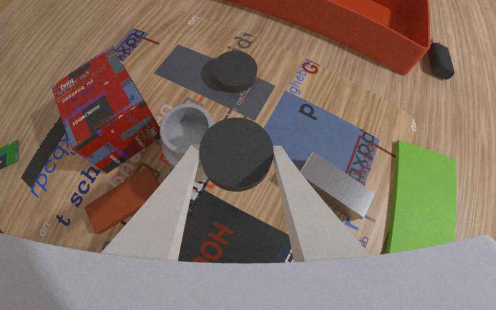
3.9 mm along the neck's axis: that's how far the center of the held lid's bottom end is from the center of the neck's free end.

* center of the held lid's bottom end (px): (236, 157)
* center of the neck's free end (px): (186, 126)
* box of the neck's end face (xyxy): [160, 104, 212, 151]
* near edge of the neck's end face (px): (190, 151)
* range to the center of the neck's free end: 16.9 cm
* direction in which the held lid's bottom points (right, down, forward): [-0.03, 0.35, 0.94]
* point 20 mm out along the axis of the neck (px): (180, 111)
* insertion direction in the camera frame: [-0.03, 0.33, 0.94]
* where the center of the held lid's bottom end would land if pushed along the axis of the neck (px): (236, 159)
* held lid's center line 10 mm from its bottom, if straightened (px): (236, 151)
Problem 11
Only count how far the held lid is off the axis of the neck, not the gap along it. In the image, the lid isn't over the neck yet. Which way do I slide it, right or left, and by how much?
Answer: Left, 25.1 mm
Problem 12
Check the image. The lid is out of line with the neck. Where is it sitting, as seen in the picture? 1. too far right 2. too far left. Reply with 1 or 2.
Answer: 1
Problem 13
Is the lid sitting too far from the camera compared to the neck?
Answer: No
